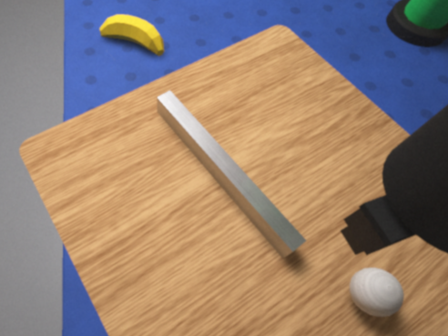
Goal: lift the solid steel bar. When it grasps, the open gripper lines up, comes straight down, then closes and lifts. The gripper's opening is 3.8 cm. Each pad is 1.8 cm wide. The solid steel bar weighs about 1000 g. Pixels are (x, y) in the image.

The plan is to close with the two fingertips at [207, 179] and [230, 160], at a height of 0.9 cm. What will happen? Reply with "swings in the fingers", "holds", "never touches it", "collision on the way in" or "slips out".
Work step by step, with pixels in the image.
Way in: clear.
The fingers overlap it by 2.0 cm from their tips.
Width at the pads: 2.0 cm
Once gripped, the pads press on it about 5° from head-on.
Weight: about 1000 g
Center of mass: [221, 167], 0.1 cm horizontally from the middle of where it's gripped
The pads can hold that.
Answer: holds
